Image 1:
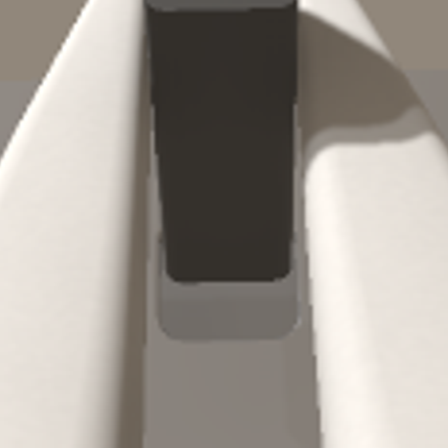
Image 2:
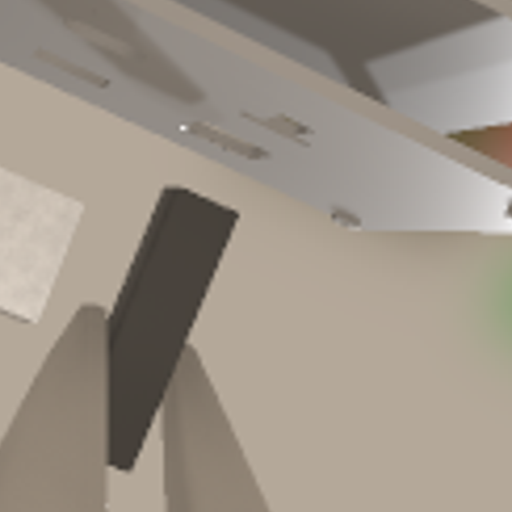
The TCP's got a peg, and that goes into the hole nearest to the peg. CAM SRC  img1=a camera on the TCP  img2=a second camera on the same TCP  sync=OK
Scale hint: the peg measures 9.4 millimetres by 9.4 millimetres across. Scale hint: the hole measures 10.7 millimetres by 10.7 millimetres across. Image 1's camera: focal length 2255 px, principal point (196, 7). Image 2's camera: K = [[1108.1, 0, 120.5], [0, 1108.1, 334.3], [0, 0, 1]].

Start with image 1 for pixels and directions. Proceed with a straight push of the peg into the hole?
Yes. It's lined up and straight, so push it straight in.

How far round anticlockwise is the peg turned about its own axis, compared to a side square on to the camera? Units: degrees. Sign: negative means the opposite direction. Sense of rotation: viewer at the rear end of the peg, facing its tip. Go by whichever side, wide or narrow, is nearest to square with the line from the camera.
0

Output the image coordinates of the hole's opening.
(228, 275)

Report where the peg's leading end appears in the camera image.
(227, 224)

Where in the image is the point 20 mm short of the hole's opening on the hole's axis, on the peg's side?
(224, 149)

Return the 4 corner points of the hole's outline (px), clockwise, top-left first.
(158, 216), (294, 212), (300, 337), (159, 341)

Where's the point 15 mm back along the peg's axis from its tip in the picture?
(224, 124)

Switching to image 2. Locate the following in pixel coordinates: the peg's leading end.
(200, 200)

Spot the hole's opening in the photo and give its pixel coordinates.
(225, 141)

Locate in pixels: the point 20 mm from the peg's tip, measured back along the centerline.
(143, 338)

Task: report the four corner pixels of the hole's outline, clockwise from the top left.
(180, 127), (201, 120), (274, 155), (248, 159)

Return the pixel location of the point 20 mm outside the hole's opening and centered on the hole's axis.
(168, 279)

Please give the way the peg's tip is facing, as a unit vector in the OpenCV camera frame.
[0.39, -0.92, -0.01]

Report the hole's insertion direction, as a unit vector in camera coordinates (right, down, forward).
[0.39, -0.92, -0.01]

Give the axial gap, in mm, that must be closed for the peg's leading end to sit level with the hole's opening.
9 mm

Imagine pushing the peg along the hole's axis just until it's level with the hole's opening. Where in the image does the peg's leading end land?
(225, 141)

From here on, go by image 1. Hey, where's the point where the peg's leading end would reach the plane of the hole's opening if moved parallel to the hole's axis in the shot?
(228, 276)

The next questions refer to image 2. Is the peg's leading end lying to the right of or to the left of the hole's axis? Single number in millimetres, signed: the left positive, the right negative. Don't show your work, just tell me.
0
